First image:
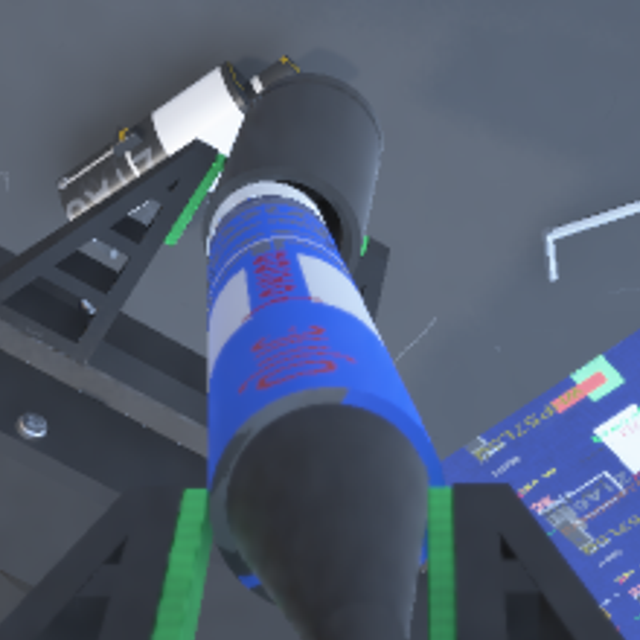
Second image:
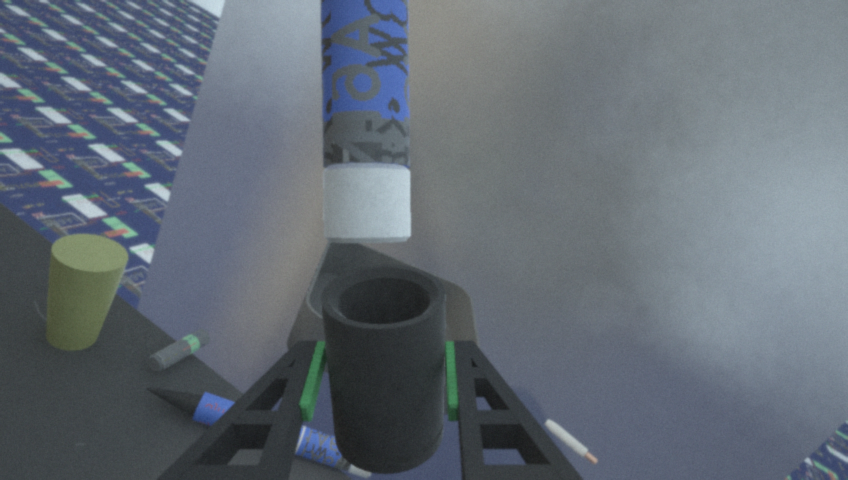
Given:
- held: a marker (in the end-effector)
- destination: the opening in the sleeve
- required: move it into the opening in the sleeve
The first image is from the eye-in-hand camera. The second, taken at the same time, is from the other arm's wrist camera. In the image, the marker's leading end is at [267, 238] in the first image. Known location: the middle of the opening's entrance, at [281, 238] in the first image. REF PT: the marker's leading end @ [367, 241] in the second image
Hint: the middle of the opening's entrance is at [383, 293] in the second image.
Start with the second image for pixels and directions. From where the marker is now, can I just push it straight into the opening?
No. Swing the marker's rear end 2 degrees left and 23 degrees to the near side, pivoting on its leading end. Shift the marker 3 mm right and 4 mm to the near side. Then guide it straight in.
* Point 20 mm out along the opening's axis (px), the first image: [260, 308]
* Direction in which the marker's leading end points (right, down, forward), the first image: [-0.14, -0.14, 0.98]
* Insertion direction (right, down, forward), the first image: [0.07, -0.46, 0.88]
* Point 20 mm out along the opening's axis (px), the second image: [379, 197]
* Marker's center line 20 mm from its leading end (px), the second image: [366, 138]
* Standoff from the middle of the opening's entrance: 9 mm
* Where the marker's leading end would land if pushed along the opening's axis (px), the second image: [369, 282]
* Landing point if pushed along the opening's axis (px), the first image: [277, 208]
